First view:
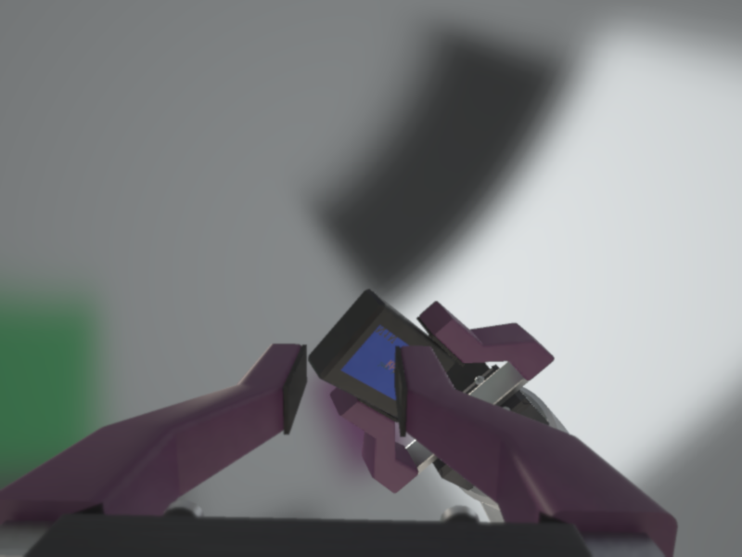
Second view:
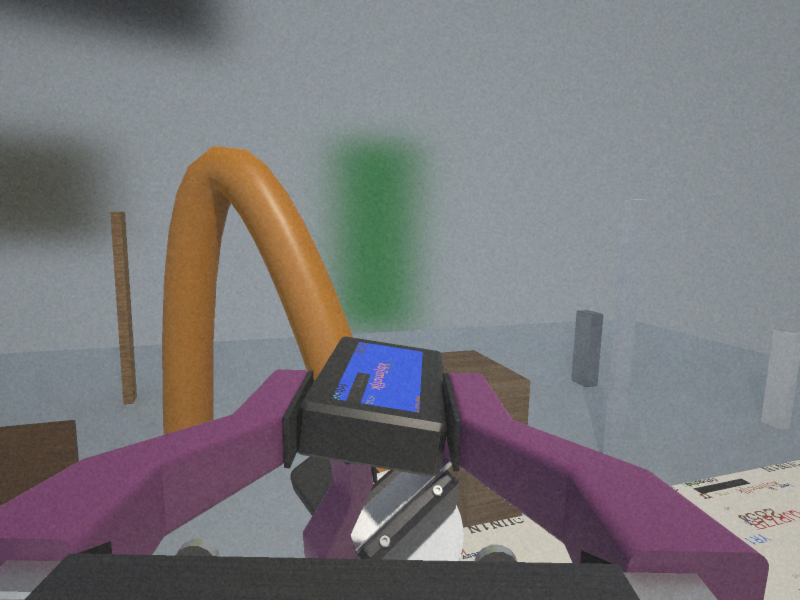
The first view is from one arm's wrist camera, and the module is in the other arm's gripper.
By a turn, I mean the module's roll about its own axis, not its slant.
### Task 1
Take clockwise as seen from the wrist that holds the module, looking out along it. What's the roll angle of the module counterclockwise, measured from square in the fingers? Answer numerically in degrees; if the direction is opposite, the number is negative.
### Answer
-7.2
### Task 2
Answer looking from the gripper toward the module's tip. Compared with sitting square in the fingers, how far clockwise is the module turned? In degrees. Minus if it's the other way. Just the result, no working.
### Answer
+7.2
